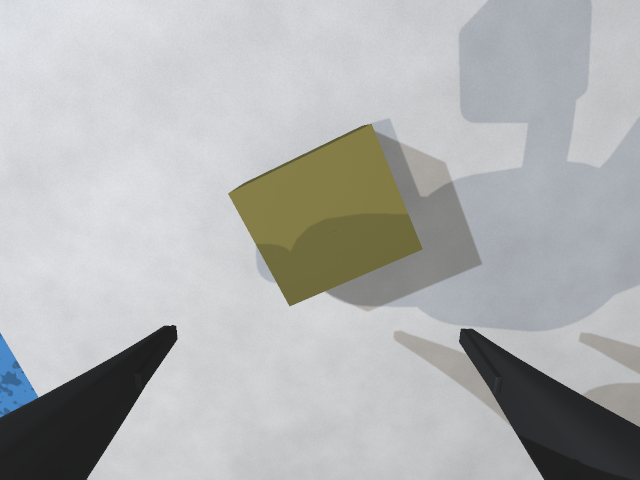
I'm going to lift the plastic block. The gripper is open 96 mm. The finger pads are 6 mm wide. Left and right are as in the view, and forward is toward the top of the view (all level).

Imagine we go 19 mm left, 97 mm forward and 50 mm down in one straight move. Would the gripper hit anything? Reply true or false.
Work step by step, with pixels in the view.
Path of the gripper's tip: (318, 333) to (271, 49)
Height above the table: 75 mm to 25 mm
Nothing is in the way.
Answer: false
